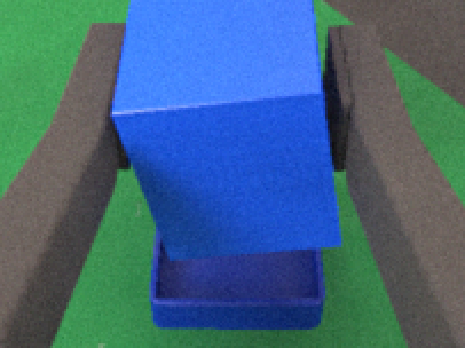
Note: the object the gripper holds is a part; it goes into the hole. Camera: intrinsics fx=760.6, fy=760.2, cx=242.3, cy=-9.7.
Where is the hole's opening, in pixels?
(237, 226)
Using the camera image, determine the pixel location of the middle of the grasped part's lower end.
(254, 181)
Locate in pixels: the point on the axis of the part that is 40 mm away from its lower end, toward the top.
(222, 50)
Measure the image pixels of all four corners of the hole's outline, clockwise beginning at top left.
(166, 163), (308, 164), (320, 299), (154, 298)
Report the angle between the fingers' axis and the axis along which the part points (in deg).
83°
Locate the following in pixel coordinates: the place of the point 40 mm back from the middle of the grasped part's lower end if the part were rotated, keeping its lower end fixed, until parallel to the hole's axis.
(259, 48)
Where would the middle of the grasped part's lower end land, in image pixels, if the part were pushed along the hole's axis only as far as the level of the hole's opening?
(252, 228)
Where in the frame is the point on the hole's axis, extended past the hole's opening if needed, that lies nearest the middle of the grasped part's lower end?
(238, 179)
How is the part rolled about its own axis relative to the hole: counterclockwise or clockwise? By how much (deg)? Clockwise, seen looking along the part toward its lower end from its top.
0°
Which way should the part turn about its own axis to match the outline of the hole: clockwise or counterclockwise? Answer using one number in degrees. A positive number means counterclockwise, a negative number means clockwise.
0
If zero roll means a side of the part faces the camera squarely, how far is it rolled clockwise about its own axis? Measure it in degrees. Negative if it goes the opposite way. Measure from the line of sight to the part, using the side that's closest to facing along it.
10
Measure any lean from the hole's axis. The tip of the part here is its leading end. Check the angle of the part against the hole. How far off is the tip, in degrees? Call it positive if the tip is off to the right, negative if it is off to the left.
+10°
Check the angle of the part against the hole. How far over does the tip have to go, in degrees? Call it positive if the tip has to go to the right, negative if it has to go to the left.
-10°
